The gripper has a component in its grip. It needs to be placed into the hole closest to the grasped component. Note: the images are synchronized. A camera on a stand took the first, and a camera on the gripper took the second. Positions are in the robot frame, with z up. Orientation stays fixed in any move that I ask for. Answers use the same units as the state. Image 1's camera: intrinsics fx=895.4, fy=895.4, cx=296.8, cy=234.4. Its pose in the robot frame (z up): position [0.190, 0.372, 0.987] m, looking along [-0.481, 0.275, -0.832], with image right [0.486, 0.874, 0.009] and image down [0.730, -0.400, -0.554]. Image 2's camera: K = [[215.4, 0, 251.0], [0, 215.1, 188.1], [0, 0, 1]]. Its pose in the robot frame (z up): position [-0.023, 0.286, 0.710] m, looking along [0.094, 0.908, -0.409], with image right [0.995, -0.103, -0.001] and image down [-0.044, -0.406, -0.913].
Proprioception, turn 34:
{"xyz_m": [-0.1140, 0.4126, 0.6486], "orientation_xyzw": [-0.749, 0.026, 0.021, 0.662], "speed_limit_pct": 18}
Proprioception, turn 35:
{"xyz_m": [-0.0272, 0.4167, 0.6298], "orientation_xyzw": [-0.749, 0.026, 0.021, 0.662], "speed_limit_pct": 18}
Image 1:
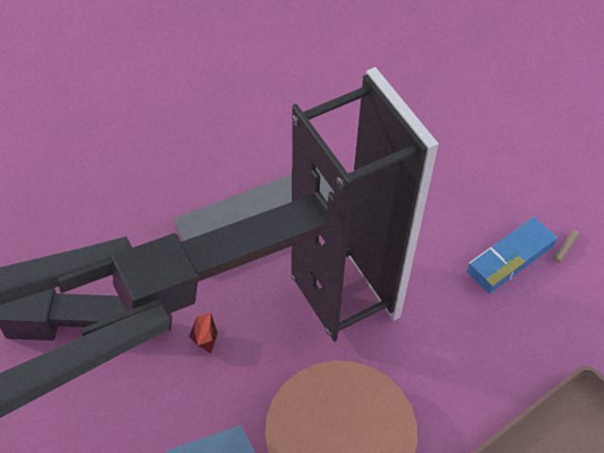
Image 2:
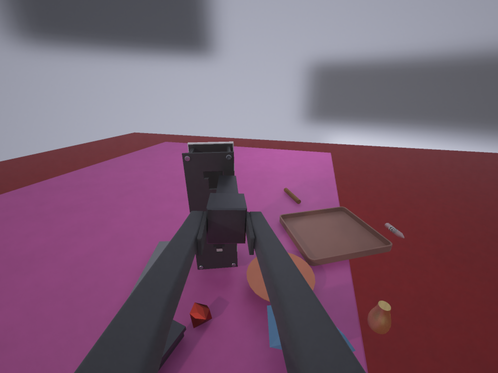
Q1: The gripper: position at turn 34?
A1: [-0.1140, 0.4126, 0.6486]
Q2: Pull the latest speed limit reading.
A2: 18%
